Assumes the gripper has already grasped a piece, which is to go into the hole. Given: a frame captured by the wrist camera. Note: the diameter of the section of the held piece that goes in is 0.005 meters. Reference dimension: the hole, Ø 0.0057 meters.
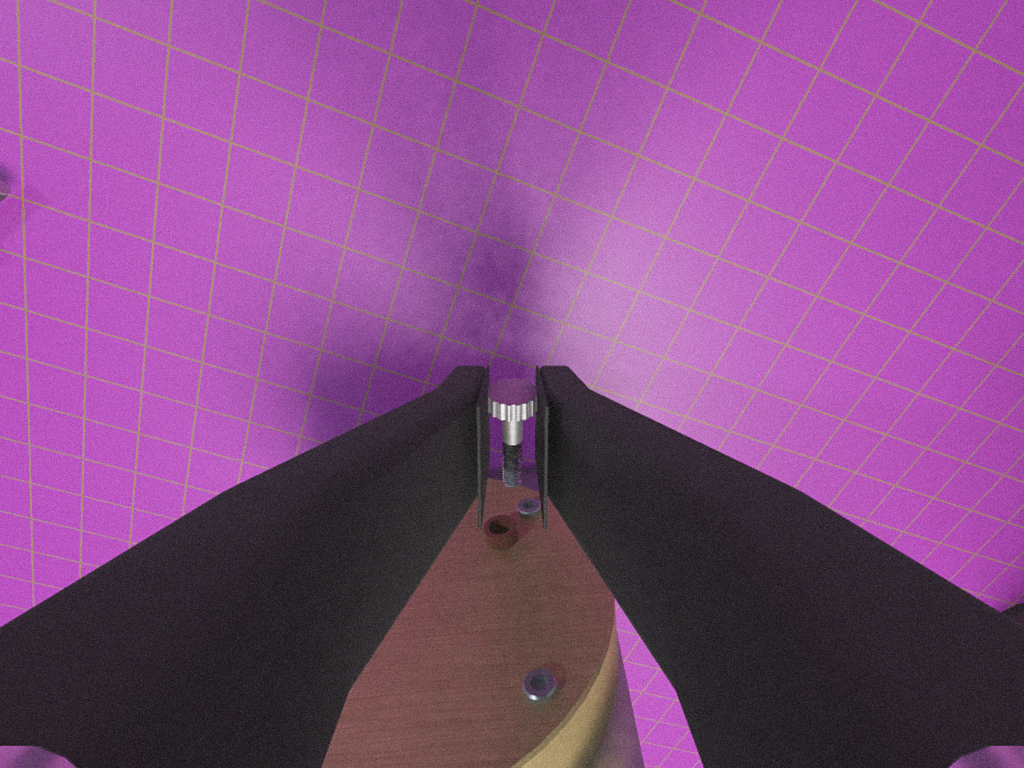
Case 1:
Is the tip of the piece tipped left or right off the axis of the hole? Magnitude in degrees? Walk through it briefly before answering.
Tip at (512, 481)
20 mm back along its center line: (512, 416)
If it were straight, that would be at (501, 414)
The difference has a component of 10.1 px right
At about 4.24 px/mm, that's 10.1 / 4.24 = 2.4 mm
Its back end leans asin(2.4 / 20) = 7° that way, so its tip points left
Final answer: left, 7°

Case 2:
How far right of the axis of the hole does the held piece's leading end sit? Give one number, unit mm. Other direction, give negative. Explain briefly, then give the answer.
Tip at (512, 481), hole at (499, 526)
Gap along the axis ≈ 6.9 mm
Pushed straight in, it lands at (515, 502)
Its miss has a component of 19.8 px right
Scale that way ≈ 3.96 px/mm
Offset = 19.8 / 3.96 = 5.0 mm
Final answer: 5.0

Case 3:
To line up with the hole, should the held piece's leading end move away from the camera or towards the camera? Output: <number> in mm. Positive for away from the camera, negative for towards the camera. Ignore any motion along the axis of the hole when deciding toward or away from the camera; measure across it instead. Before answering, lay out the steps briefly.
Tip at (512, 481), hole at (499, 526)
Gap along the axis ≈ 6.9 mm
Pushed straight in, it lands at (515, 502)
Its miss has a component of 20.0 px away from the camera
Scale that way ≈ 2.59 px/mm
Offset = 20.0 / 2.59 = 7.7 mm
Final answer: -7.7

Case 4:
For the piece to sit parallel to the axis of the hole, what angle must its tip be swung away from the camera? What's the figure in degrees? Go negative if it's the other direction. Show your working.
Tip at (512, 481)
20 mm back along its center line: (512, 416)
If it were straight, that would be at (501, 414)
The difference has a component of 3.6 px towards the camera
At about 2.16 px/mm, that's 3.6 / 2.16 = 1.7 mm
Its back end leans asin(1.7 / 20) = 5° that way, so its tip points away from the camera
Final answer: -5
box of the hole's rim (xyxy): [488, 518, 511, 534]
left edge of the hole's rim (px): (488, 528)
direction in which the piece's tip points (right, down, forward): [0.00, 0.84, 0.54]
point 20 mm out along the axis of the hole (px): (487, 460)
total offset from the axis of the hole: 9.2 mm
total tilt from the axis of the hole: 8°
